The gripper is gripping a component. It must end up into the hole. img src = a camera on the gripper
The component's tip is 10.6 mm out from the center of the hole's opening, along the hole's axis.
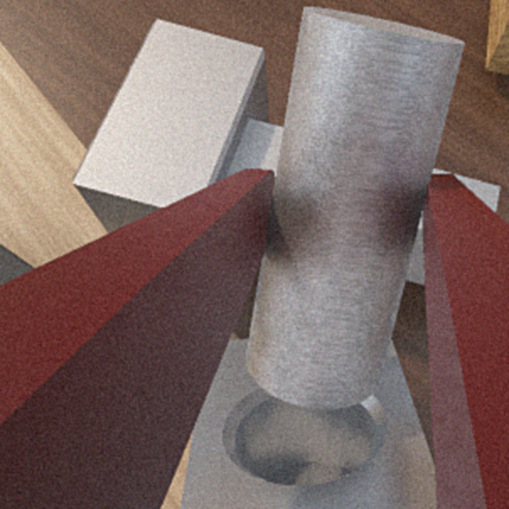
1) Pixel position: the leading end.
(314, 363)

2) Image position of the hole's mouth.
(306, 424)

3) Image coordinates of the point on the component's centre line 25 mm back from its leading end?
(338, 247)

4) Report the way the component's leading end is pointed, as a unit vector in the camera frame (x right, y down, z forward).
[-0.21, 0.92, 0.32]

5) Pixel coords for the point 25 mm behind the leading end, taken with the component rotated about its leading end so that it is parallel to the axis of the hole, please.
(311, 244)

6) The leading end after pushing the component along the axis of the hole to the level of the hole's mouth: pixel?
(315, 409)

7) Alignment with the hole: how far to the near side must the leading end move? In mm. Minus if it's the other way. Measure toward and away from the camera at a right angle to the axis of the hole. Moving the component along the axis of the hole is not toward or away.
4.1

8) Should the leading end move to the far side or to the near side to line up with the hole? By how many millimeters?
4.1 mm to the near side

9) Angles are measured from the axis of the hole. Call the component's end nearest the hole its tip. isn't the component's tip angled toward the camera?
no

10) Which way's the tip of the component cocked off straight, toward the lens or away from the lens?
Away

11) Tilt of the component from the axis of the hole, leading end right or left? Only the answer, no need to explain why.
Left

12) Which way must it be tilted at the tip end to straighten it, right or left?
right

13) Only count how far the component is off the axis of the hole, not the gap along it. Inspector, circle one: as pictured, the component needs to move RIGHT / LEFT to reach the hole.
Left

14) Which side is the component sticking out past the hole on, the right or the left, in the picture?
right
